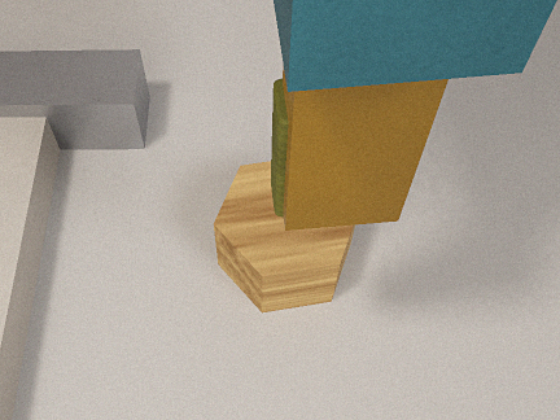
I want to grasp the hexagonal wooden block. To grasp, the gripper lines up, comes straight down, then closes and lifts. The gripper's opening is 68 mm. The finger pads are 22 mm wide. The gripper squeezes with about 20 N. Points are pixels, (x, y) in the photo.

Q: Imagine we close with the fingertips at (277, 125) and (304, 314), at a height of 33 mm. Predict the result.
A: The fingers miss it, and close on air.
